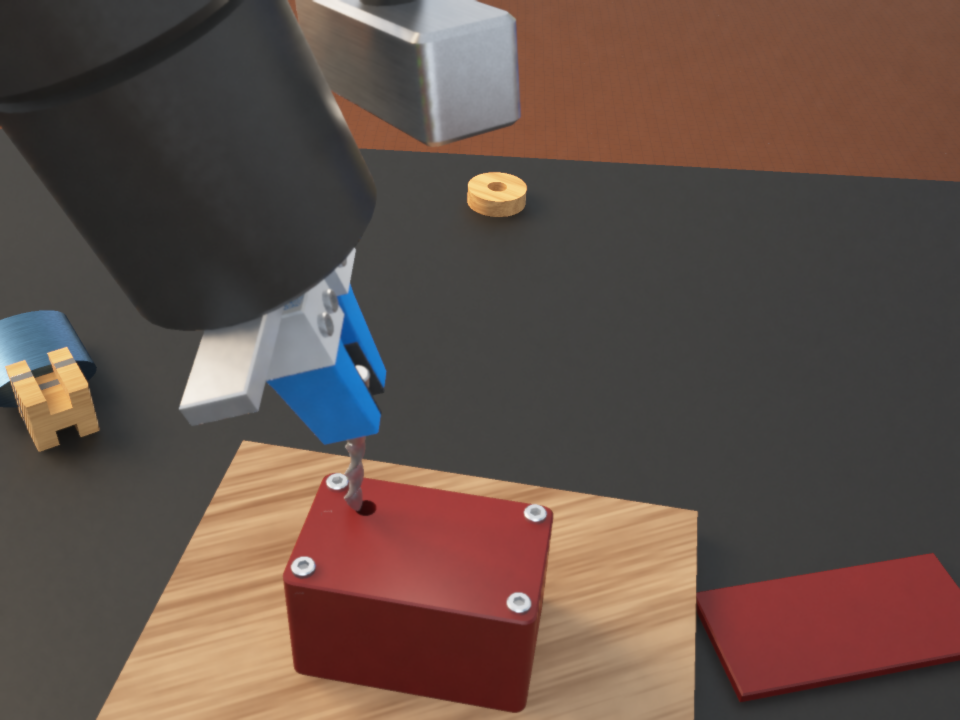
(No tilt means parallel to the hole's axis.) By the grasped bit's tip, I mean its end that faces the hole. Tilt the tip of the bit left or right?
Right

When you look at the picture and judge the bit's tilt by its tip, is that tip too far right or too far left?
The tip is too far left.

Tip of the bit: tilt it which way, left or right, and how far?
3° to the right

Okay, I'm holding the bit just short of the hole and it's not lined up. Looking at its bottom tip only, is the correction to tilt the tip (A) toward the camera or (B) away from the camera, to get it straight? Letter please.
A

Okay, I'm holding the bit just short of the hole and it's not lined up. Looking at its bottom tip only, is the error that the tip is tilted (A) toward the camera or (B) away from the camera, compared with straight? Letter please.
B

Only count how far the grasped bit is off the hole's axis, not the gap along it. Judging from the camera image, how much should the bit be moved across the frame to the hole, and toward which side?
3.8 mm toward the right

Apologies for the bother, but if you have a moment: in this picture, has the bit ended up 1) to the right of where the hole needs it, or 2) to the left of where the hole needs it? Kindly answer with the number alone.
2
